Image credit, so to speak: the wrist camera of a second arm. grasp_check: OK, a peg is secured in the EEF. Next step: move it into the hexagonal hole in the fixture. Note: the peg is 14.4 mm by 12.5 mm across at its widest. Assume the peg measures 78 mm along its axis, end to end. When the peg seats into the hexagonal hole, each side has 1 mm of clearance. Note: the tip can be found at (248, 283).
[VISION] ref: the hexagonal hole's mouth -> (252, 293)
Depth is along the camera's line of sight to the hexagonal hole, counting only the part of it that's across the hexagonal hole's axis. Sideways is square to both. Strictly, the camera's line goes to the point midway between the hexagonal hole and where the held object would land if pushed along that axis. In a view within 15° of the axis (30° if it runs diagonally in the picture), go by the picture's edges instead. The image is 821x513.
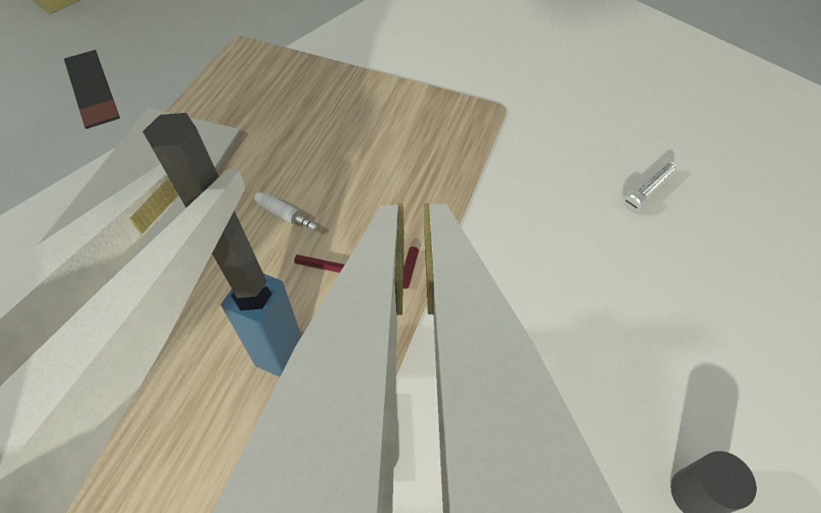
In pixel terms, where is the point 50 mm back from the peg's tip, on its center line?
(204, 197)
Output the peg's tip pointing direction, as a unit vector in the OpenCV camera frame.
[0.03, 0.57, 0.82]
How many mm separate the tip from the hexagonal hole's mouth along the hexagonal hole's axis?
7 mm
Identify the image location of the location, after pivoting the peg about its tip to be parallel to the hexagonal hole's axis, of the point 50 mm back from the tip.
(210, 199)
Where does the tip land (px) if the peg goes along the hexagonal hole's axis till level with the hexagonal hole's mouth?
(252, 291)
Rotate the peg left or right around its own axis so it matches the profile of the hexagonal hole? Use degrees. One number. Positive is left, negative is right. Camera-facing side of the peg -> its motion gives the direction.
-2
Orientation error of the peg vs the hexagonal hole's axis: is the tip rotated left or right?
Right
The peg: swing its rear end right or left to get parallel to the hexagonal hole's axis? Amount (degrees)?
Right, 2°
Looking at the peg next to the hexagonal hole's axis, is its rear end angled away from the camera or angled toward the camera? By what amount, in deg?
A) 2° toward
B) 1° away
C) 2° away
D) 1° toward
C
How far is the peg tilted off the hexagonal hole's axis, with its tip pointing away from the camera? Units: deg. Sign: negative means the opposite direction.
-2
